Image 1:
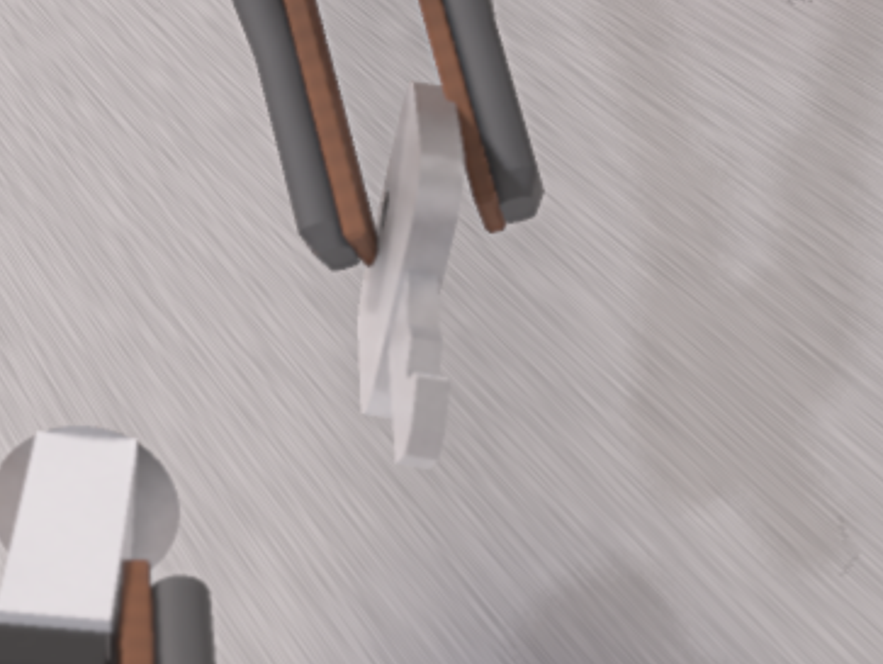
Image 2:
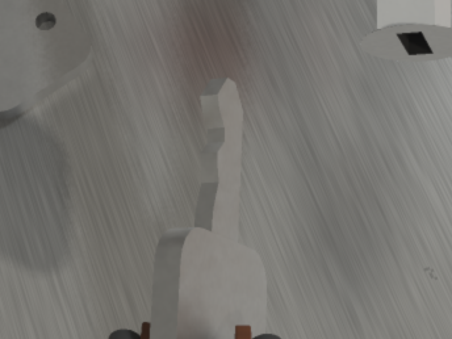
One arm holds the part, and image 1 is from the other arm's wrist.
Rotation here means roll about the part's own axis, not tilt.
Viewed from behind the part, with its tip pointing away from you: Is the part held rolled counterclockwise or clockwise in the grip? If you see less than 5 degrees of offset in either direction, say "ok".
Counterclockwise

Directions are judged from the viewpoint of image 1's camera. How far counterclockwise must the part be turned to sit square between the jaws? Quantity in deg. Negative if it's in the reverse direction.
28
